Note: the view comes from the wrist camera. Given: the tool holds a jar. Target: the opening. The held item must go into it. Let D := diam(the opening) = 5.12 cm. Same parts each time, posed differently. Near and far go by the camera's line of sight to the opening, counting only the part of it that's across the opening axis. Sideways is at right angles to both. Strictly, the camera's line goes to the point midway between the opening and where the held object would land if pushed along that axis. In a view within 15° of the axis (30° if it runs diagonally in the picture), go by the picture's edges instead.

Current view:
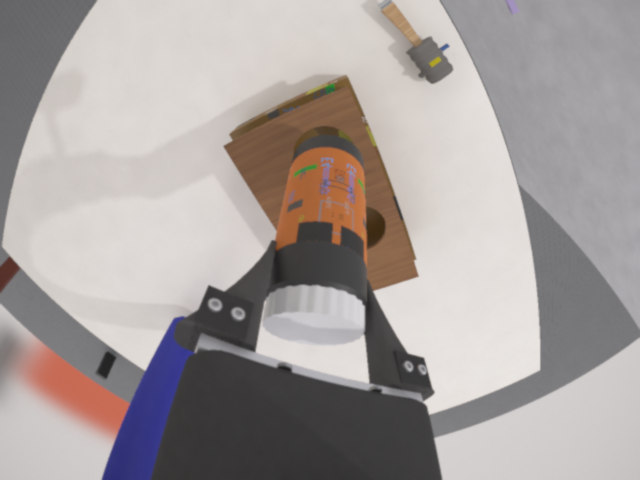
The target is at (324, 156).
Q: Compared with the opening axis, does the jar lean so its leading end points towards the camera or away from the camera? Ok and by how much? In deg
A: Towards, 17°
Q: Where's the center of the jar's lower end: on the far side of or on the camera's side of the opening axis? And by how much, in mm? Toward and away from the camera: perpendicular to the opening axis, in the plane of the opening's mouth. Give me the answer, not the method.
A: Camera's side, 6.8 mm
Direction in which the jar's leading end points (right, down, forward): [0.08, -0.80, 0.59]
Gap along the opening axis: 31.3 mm

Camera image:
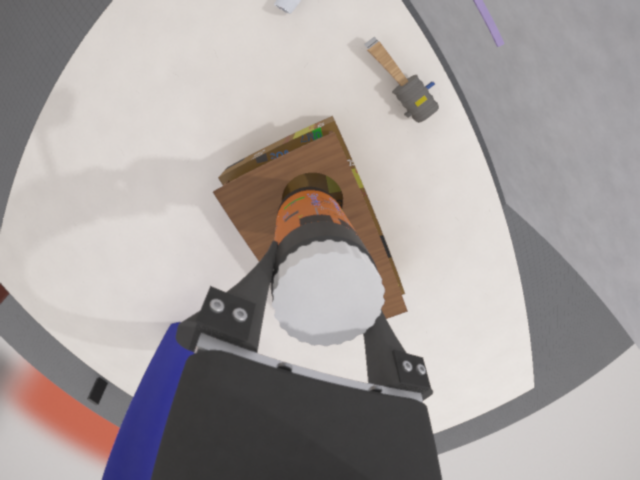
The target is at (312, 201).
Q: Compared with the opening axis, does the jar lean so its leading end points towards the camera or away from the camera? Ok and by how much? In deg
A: Away, 10°
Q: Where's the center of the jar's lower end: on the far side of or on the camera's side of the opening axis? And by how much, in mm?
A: Far side, 6.2 mm
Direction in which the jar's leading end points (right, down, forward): [-0.11, -0.37, 0.92]
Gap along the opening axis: 15.7 mm

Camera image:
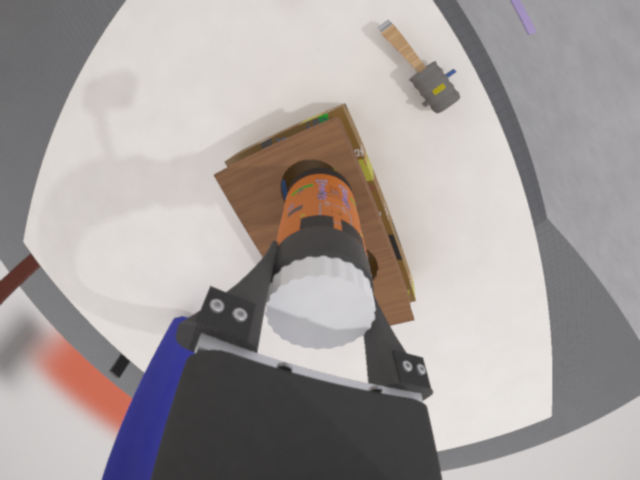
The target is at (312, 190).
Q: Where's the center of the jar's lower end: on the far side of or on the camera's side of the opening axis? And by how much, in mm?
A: Far side, 0.5 mm
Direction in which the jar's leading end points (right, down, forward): [0.00, -0.54, 0.84]
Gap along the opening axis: 3.8 mm

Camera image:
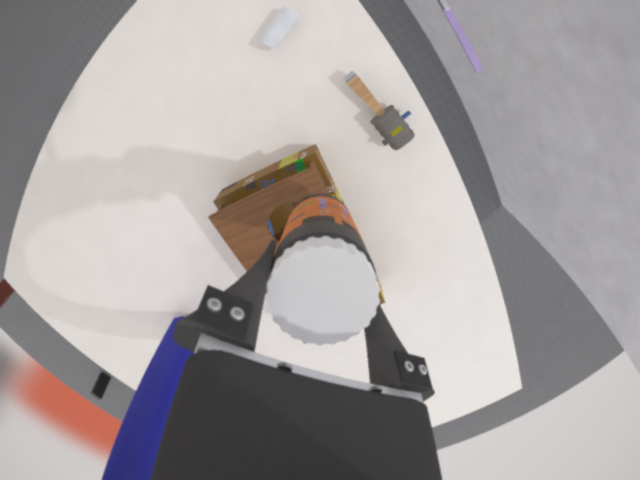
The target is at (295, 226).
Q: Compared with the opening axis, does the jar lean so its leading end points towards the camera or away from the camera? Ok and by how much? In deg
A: Away, 15°
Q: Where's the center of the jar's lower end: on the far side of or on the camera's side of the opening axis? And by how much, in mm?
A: Camera's side, 24.2 mm
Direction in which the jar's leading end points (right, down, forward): [-0.01, -0.31, 0.95]
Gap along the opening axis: 34.3 mm

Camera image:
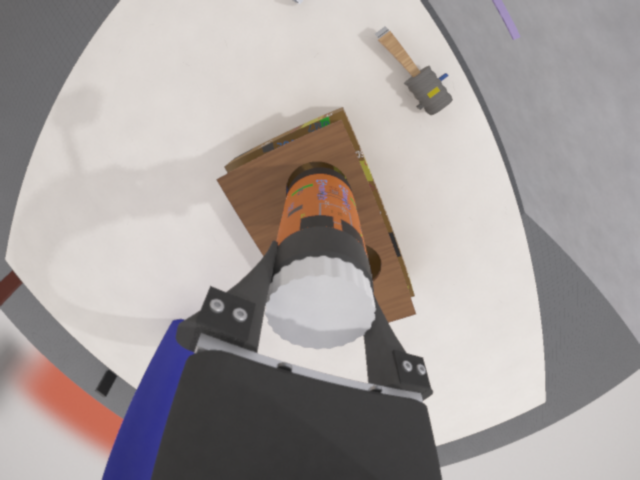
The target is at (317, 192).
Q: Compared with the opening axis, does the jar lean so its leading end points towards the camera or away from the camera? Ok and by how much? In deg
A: Towards, 1°
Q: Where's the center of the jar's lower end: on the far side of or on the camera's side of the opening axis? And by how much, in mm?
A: 0.0 mm
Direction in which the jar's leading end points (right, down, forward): [0.00, -0.54, 0.84]
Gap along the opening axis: 8.8 mm

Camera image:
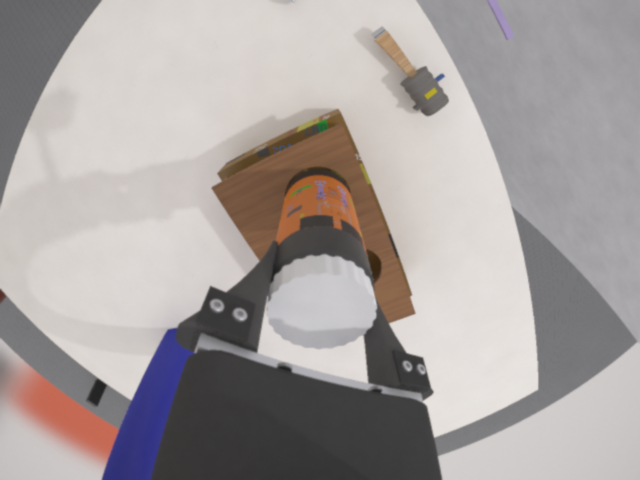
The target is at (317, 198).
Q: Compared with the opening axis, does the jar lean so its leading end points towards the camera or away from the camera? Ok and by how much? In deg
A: 0°
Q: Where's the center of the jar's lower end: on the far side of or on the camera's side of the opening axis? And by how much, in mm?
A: Camera's side, 0.2 mm
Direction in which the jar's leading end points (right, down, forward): [-0.02, -0.53, 0.85]
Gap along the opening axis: 1.9 mm

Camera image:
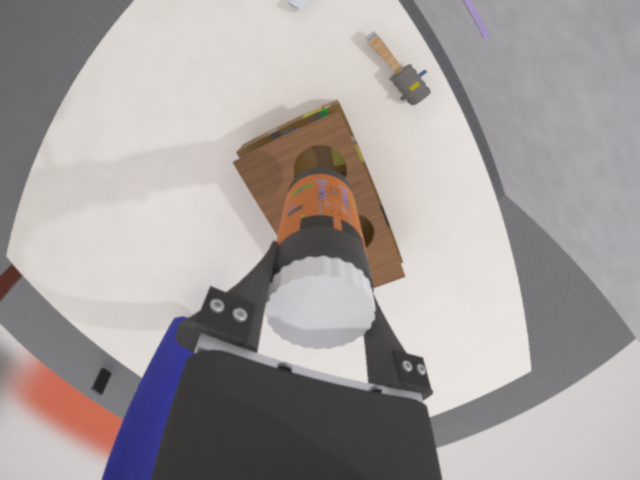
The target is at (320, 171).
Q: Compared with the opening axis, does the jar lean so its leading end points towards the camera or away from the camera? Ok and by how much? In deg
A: 0°
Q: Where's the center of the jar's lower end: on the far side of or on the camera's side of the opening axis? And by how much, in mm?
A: 0.0 mm
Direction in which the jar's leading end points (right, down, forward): [0.00, -0.54, 0.84]
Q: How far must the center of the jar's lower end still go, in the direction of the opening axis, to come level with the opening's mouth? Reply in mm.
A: Hard to tell from this far: roughly 41 to 70 mm. A closer look would help.
